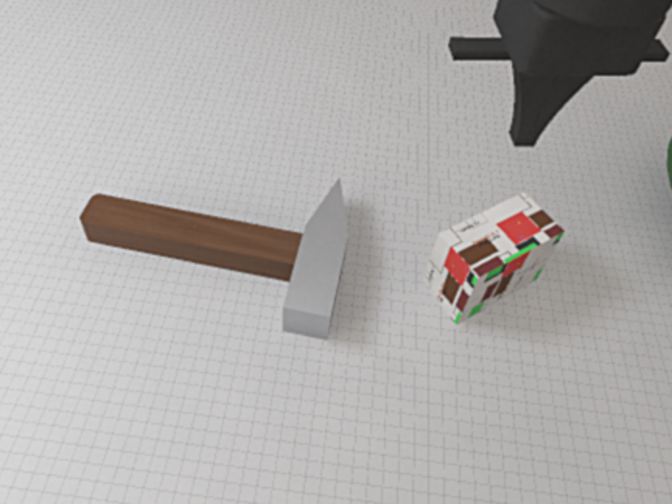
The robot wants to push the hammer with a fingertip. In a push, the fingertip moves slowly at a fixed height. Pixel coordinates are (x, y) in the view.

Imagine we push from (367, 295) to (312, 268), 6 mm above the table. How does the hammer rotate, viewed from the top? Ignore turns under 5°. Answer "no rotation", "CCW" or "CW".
no rotation

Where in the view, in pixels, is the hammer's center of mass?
(309, 262)

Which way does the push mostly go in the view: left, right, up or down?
left
